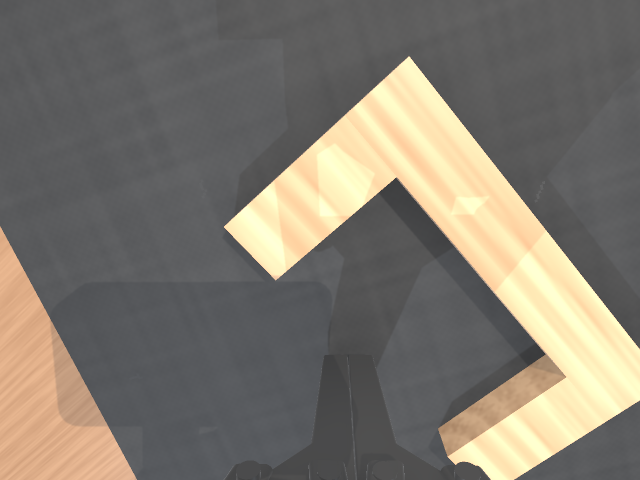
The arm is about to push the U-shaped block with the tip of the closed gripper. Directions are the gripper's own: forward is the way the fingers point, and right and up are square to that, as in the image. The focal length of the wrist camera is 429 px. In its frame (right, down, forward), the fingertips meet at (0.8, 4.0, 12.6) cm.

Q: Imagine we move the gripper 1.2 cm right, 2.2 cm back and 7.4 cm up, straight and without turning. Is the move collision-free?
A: Yes.
